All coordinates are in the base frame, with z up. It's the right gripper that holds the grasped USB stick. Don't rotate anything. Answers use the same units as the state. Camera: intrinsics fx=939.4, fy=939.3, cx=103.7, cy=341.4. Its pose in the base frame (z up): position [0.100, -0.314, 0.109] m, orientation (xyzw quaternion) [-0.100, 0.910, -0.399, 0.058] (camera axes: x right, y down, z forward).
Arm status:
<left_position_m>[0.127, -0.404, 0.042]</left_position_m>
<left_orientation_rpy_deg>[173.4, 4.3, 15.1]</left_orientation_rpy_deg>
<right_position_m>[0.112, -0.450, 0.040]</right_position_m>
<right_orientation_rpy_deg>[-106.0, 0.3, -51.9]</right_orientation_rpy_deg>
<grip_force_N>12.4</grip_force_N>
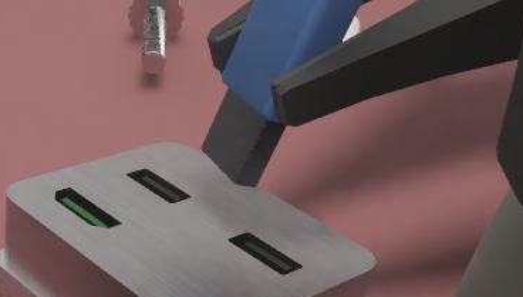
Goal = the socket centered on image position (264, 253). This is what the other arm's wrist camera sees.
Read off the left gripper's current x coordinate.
0.127

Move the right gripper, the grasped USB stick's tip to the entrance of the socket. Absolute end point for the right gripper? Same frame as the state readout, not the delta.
[0.104, -0.440, 0.031]
